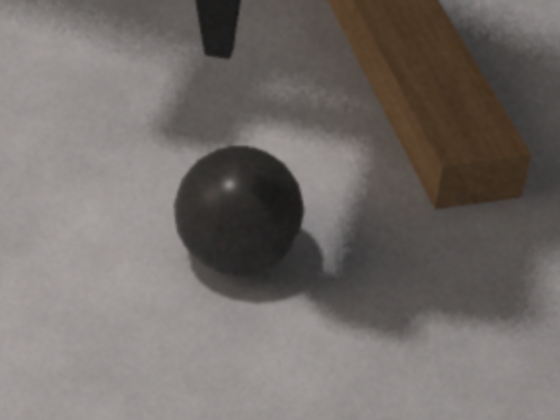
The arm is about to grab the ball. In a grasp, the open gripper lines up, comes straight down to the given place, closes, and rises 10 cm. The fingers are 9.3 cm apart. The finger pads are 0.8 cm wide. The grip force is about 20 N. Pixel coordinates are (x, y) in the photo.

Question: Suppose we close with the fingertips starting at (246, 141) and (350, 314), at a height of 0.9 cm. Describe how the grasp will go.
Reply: A finger catches its edge, and pushes it aside.
